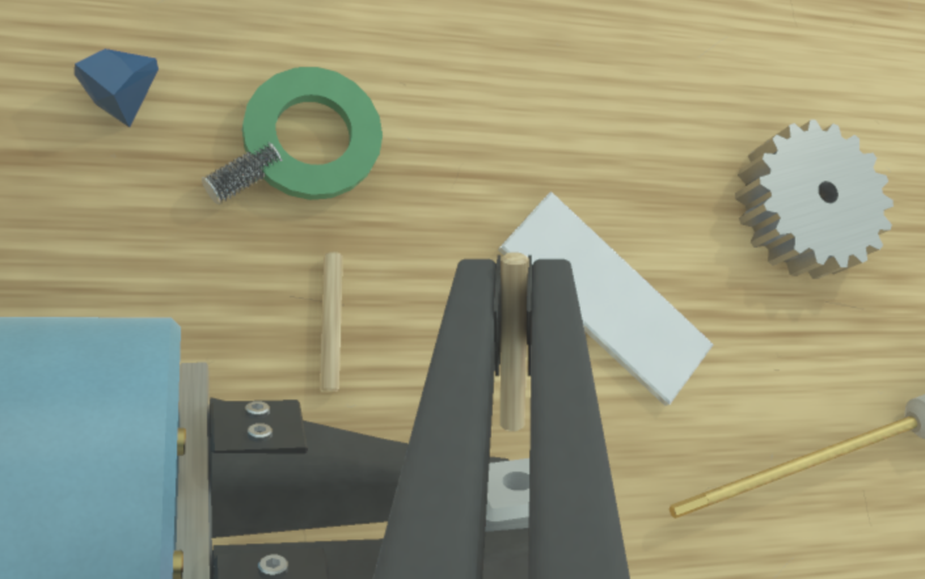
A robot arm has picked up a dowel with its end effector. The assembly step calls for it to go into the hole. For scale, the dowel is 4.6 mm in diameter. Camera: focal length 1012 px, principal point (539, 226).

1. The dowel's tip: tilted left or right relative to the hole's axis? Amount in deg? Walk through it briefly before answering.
Tip at (512, 426)
30 mm back along its center line: (514, 279)
If it were straight, that would be at (520, 278)
The difference has a component of 5.5 px left
At about 5.79 px/mm, that's 5.5 / 5.79 = 0.9 mm
Its tail end leans asin(0.9 / 30) = 2° that way, so its tip points right
So: right, 2°

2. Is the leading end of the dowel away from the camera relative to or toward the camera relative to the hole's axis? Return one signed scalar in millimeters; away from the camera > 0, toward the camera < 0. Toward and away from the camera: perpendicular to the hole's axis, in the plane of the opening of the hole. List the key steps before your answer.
Tip at (512, 426), hole at (517, 481)
Gap along the axis ≈ 9.7 mm
Pushed straight in, it lands at (509, 470)
Its miss has a component of 10.0 px away from the camera
Scale that way ≈ 3.22 px/mm
Offset = 10.0 / 3.22 = 3.1 mm
So: 3.1
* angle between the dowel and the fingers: 98°
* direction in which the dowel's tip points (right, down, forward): [-0.02, 0.92, 0.39]
